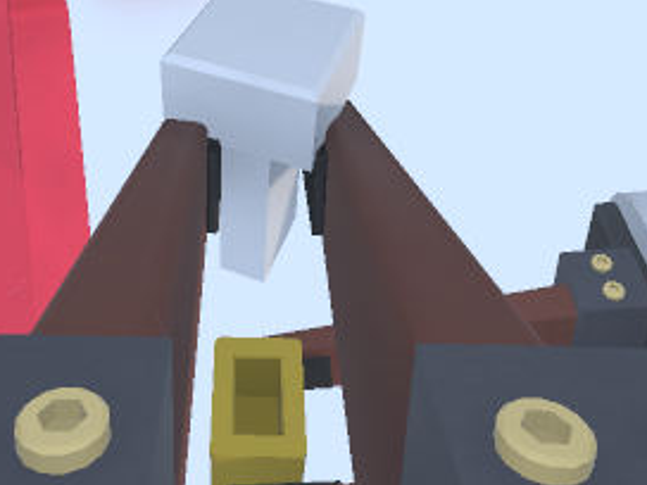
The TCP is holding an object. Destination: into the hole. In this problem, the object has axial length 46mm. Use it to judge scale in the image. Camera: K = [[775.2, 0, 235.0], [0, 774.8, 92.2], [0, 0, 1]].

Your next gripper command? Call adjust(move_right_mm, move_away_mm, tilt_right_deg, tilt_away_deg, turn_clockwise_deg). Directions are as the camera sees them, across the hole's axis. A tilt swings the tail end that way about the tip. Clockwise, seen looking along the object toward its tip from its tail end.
adjust(1.1, 1.5, 0, 0, -22)
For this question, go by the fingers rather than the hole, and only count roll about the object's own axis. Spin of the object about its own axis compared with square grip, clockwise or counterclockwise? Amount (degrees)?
Clockwise, 21.7 degrees
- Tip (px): (259, 241)
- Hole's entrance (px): (258, 393)
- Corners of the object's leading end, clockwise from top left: (254, 203), (295, 216), (264, 282), (219, 267)
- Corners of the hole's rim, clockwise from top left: (235, 355), (280, 357), (282, 433), (233, 432)
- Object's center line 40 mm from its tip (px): (266, 61)
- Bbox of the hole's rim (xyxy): [233, 355, 282, 433]
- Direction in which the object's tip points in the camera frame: [-0.01, 0.78, 0.63]
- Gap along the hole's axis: 0.0536 m
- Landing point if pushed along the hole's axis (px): (253, 399)
